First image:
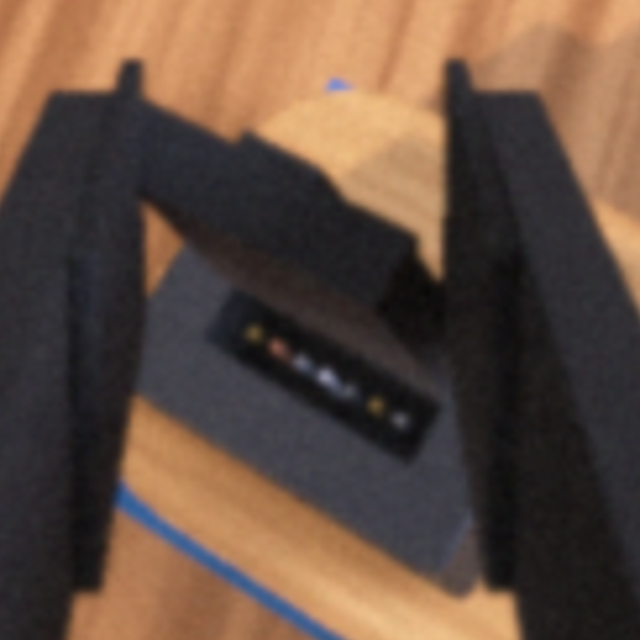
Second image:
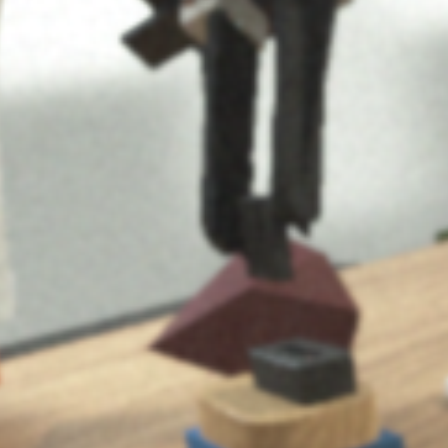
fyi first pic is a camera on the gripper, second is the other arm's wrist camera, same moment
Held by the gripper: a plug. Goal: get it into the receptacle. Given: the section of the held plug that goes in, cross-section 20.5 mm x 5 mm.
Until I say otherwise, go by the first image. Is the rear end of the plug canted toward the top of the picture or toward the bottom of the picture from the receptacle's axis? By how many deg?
1 degree up
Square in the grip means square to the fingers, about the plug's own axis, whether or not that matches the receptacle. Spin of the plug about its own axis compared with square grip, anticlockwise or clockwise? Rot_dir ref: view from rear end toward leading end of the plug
Clockwise
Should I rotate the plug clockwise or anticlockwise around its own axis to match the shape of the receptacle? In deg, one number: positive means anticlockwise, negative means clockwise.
-2
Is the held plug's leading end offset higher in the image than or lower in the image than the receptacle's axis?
Lower
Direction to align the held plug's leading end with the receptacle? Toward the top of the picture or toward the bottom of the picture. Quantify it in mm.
1.6 mm up
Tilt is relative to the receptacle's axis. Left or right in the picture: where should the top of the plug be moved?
Right
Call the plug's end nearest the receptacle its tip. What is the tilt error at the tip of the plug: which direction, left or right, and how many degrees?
Right, 2°
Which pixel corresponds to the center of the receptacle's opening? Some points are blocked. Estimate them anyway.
(321, 371)
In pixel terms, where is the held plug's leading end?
(349, 309)
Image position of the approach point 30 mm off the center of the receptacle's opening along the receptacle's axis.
(223, 266)
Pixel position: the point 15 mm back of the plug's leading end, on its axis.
(293, 246)
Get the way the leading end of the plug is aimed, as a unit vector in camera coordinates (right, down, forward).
[0.27, 0.44, 0.85]
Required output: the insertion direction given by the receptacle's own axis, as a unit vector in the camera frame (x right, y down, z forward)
[0.25, 0.43, 0.87]
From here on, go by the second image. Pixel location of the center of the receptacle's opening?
(298, 351)
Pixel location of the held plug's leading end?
(270, 278)
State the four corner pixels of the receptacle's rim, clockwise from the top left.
(274, 348), (290, 344), (325, 354), (308, 358)
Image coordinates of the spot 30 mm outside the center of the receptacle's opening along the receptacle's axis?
(286, 254)
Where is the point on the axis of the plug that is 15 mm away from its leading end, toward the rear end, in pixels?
(264, 230)
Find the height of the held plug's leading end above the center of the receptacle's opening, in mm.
22.6
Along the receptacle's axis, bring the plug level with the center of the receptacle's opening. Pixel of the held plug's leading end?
(279, 350)
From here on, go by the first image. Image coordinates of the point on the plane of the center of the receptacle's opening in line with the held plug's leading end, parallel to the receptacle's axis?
(411, 384)
